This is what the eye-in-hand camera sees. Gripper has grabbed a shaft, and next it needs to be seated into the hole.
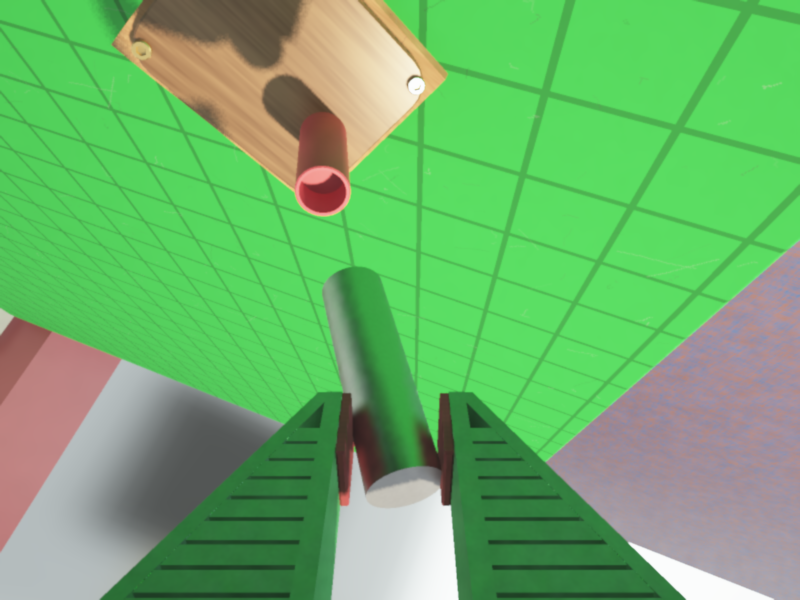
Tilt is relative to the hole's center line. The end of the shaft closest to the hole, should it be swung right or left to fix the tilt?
It should be swung right.
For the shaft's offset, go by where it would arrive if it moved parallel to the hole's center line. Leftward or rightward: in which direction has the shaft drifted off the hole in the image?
Rightward
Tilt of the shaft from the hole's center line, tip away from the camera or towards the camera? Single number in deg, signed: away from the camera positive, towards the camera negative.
-7.6
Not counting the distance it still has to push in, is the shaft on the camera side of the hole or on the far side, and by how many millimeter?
On the camera side, 1.9 mm.
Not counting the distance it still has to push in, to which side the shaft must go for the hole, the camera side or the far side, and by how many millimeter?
To the far side, 1.9 mm.
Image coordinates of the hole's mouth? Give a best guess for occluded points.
[322, 192]
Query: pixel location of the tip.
[352, 289]
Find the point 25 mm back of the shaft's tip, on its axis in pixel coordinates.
[374, 371]
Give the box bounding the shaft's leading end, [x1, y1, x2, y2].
[321, 266, 381, 310]
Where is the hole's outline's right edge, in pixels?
[346, 192]
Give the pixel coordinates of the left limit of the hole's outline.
[298, 192]
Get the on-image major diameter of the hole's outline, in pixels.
48
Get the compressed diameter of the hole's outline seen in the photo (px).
43
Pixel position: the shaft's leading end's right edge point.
[382, 285]
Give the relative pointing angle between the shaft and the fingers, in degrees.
19.4
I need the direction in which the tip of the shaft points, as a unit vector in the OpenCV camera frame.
[-0.24, -0.70, 0.67]
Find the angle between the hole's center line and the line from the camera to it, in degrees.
27.2
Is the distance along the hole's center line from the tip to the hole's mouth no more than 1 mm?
No
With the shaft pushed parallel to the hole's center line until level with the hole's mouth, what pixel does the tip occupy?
[346, 186]
